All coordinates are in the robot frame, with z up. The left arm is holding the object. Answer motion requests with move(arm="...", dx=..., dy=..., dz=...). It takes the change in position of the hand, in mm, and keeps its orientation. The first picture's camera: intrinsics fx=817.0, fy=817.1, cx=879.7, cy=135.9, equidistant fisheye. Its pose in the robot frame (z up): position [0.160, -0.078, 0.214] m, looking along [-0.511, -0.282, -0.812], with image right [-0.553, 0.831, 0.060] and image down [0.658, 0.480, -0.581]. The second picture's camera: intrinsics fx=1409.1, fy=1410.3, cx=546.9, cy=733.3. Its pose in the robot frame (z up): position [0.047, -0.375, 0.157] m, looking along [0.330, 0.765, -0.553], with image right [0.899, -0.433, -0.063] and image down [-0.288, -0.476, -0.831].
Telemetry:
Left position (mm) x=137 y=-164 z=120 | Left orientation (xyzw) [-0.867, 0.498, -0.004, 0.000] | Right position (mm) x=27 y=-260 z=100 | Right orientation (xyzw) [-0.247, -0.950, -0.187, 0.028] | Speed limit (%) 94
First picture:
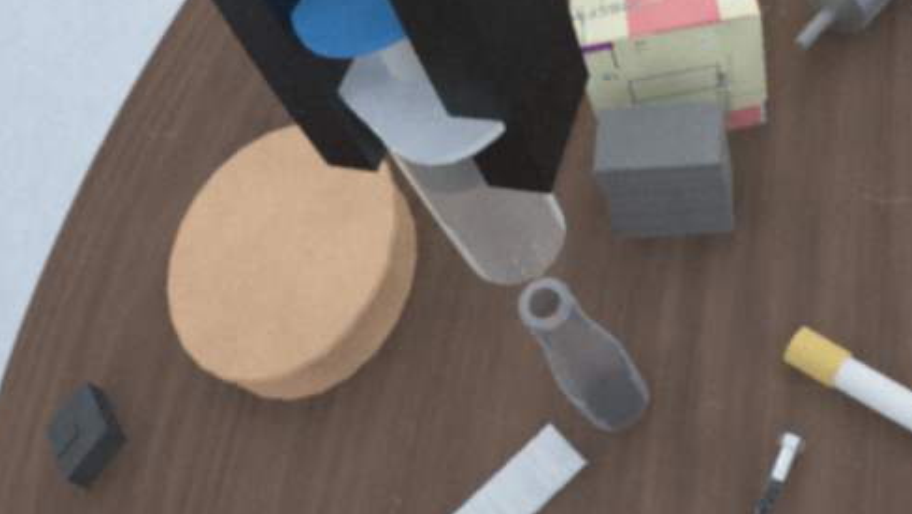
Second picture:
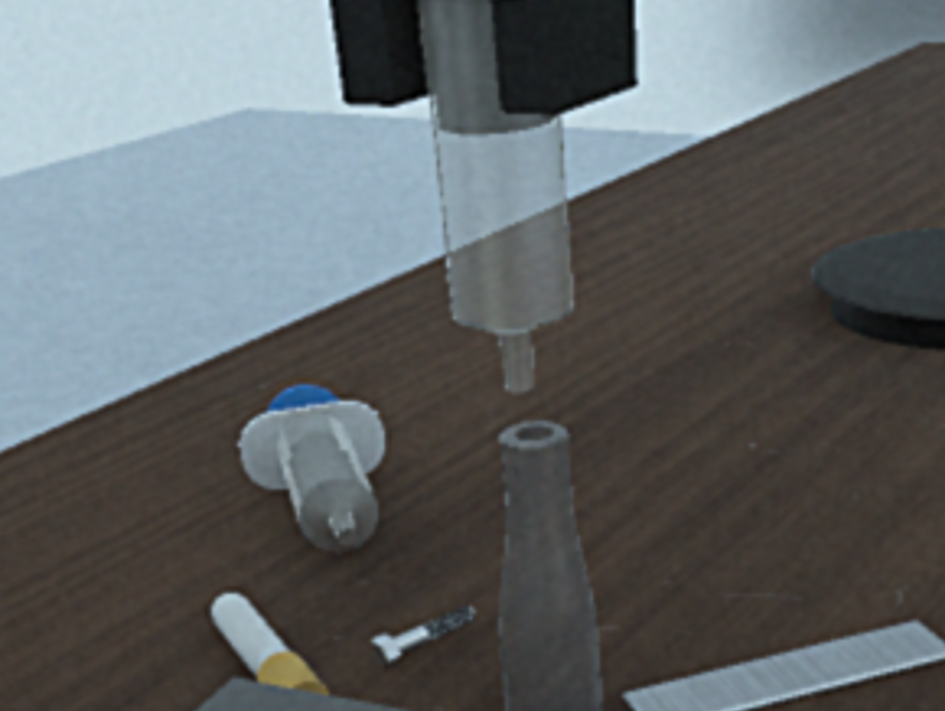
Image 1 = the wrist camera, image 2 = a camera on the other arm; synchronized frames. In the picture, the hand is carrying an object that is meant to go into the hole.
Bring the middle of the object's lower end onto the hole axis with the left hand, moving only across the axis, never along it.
move(arm="left", dx=3, dy=2, dz=0)

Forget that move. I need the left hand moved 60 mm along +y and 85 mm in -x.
move(arm="left", dx=-85, dy=60, dz=0)

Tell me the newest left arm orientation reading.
[-0.867, 0.498, -0.004, 0.000]
